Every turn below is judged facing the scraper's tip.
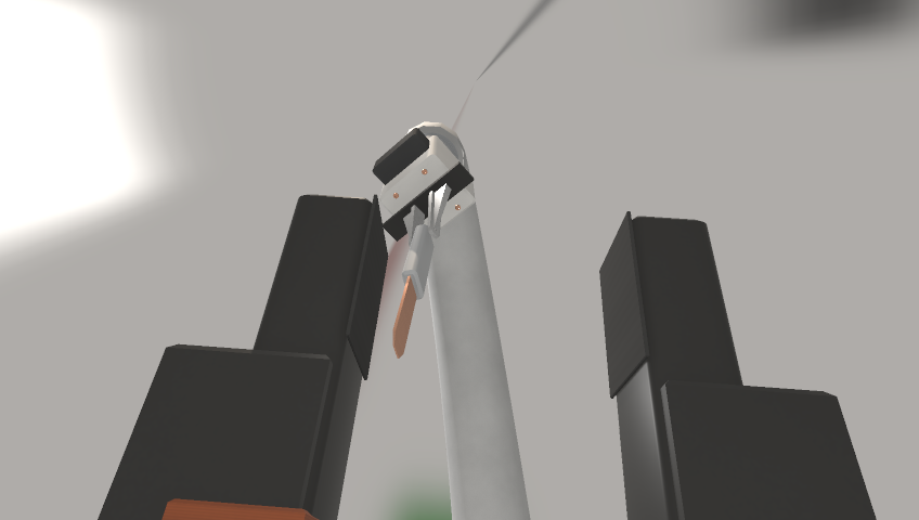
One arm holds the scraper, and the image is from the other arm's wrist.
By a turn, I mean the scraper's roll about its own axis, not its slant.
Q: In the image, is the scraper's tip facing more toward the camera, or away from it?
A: Toward
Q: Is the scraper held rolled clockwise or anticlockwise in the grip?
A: Clockwise
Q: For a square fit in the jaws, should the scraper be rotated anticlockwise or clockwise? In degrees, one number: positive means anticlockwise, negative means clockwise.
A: +28
